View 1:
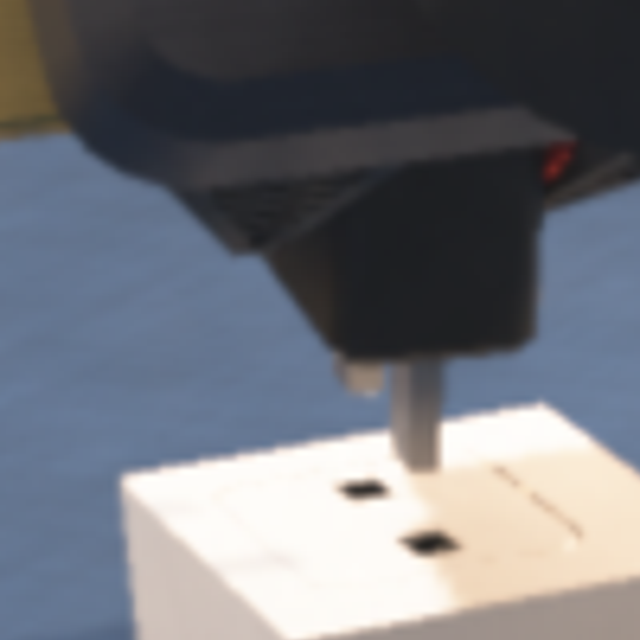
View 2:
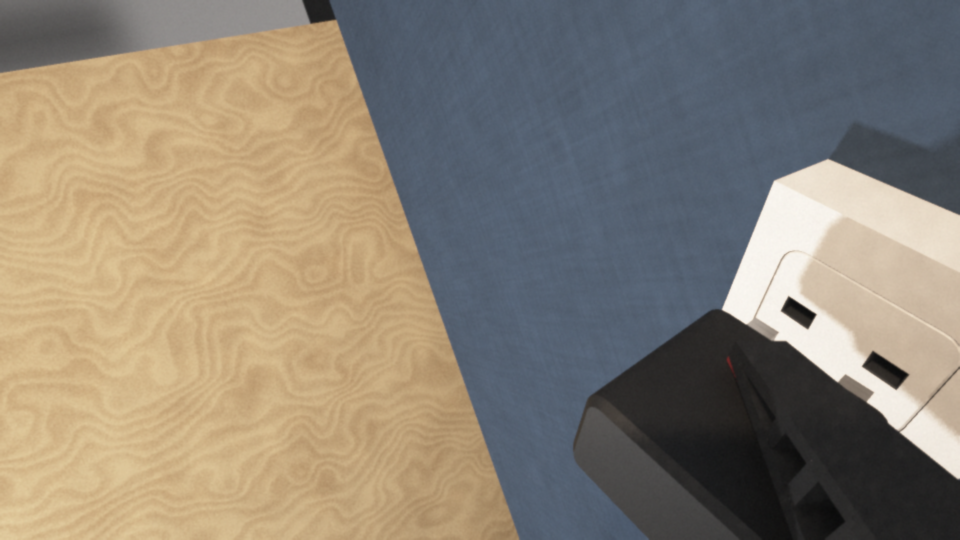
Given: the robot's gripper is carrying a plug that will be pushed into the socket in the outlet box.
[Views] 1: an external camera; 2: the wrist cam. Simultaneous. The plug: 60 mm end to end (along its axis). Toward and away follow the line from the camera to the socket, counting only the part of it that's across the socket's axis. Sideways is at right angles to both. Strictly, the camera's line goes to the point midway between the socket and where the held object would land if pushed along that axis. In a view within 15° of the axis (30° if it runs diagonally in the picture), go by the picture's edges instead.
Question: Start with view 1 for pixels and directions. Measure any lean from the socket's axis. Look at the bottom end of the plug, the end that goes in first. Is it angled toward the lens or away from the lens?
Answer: away

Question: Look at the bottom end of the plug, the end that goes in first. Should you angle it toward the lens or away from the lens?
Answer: toward

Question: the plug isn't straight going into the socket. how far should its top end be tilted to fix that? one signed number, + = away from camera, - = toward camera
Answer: +7°

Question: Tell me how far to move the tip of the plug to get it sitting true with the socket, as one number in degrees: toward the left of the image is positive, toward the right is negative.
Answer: -6°

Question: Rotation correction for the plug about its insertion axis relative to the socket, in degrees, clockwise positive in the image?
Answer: -2

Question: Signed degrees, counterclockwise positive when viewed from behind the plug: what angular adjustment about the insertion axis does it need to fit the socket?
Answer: +2
